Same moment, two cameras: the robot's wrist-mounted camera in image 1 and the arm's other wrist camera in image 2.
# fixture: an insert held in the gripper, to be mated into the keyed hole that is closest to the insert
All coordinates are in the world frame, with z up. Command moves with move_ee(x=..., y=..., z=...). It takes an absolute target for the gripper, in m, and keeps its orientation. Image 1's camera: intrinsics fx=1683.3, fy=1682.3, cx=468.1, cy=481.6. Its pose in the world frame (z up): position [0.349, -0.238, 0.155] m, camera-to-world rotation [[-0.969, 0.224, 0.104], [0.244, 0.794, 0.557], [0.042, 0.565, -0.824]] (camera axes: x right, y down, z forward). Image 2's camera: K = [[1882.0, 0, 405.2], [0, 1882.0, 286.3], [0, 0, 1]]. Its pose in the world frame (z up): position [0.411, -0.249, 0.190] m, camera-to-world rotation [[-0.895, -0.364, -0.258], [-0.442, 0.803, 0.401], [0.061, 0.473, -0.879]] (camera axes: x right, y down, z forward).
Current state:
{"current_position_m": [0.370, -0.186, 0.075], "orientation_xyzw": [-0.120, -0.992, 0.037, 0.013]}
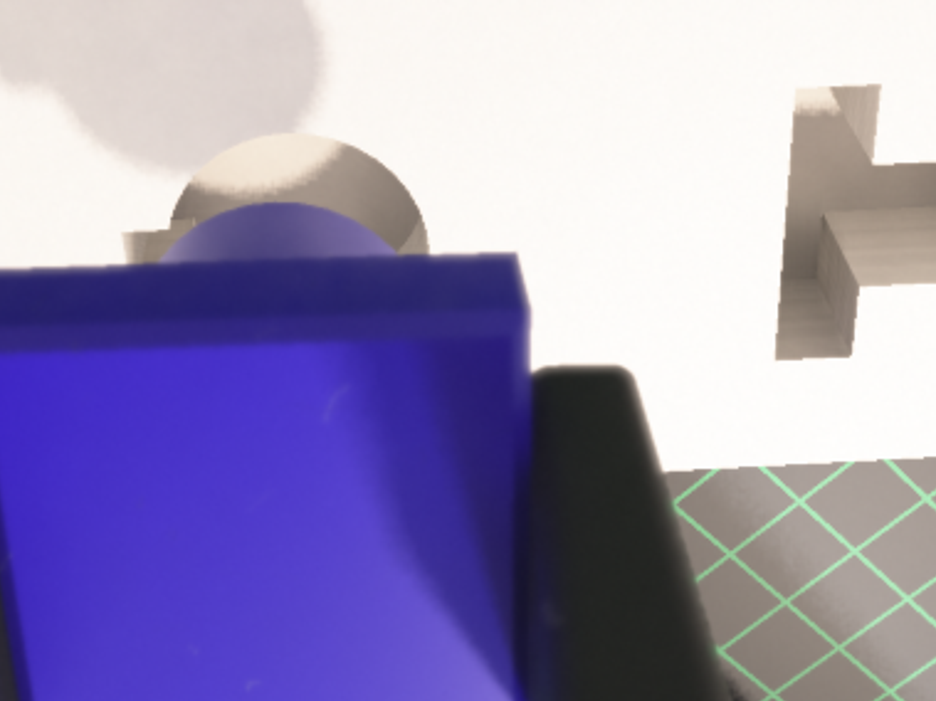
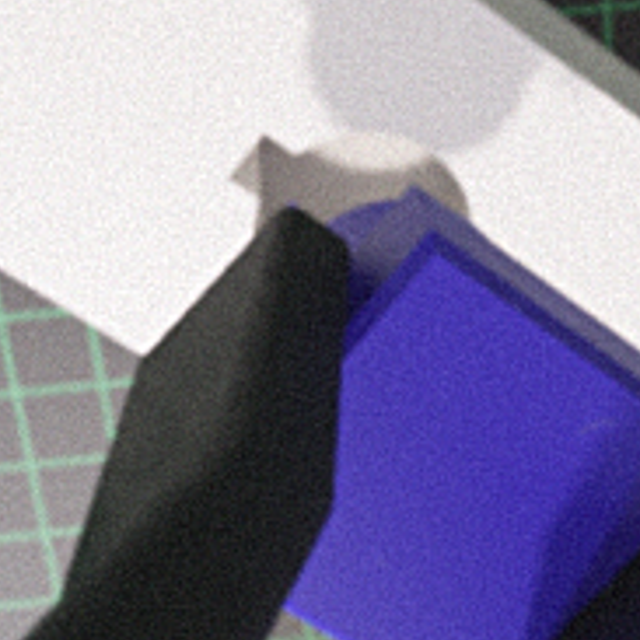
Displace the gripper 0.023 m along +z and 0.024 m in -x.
move_ee(x=0.346, y=-0.186, z=0.098)
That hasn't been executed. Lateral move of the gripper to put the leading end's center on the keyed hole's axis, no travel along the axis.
move_ee(x=0.371, y=-0.183, z=0.075)
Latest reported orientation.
[-0.120, -0.992, 0.037, 0.013]
